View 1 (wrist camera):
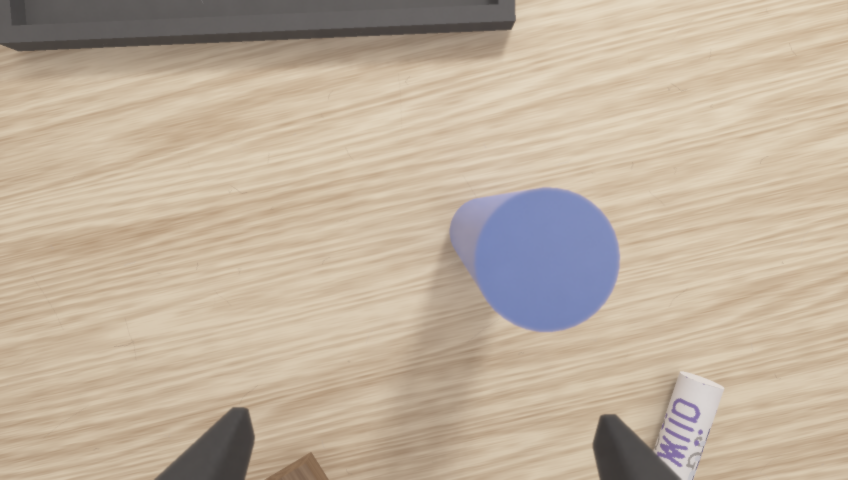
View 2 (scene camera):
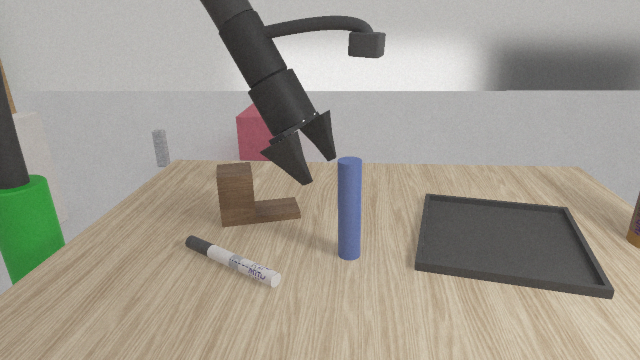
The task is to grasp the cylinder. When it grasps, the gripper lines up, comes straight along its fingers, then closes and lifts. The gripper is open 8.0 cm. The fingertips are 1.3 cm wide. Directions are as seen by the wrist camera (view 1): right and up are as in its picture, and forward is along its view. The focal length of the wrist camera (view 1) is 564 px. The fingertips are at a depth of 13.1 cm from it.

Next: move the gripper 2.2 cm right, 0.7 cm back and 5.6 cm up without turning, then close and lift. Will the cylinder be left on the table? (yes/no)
no

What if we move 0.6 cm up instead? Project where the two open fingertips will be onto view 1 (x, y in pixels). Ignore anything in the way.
(251, 395) and (596, 402)
